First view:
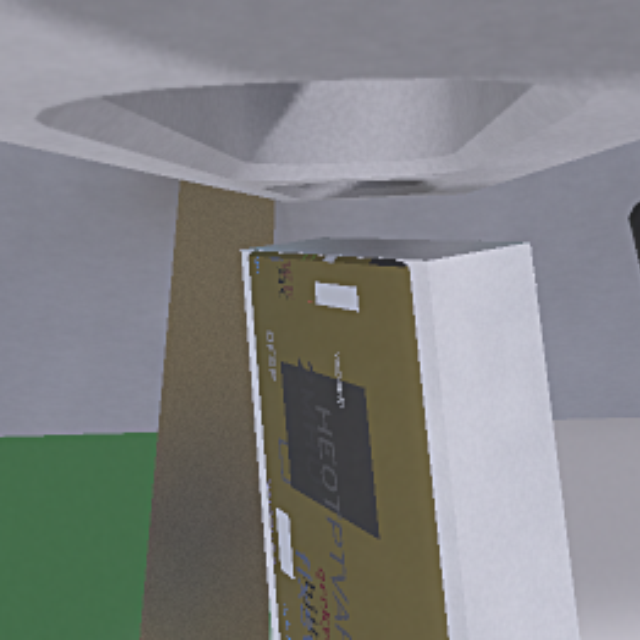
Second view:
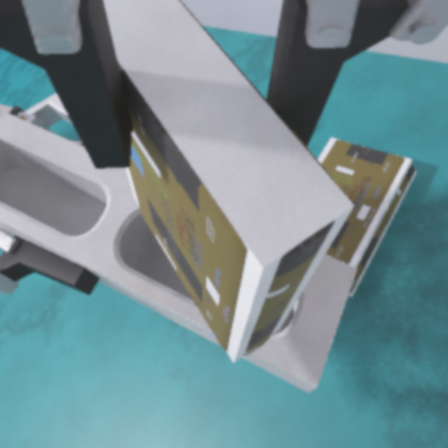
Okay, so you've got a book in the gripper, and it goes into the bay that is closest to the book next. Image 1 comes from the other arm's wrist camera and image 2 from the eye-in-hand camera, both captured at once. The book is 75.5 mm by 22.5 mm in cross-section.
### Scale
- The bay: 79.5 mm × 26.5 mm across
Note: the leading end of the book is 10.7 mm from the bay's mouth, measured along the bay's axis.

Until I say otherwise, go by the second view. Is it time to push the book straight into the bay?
Not yet. Swing the book's tail end 5° left, pivoting on its tip. Turn it 31° counterclockwise, as seen from its tail end. Then guide it straight in.
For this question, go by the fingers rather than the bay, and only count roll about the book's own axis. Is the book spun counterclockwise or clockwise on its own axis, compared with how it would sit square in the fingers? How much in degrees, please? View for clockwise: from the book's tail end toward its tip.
counterclockwise, 31°
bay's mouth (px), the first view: (359, 191)
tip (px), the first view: (361, 246)
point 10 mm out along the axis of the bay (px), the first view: (361, 243)
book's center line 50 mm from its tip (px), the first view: (389, 518)
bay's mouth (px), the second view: (205, 267)
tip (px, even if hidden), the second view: (202, 260)
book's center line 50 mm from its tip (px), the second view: (201, 212)
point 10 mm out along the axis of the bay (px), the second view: (202, 261)
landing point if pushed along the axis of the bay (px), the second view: (205, 267)
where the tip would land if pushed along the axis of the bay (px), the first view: (360, 191)
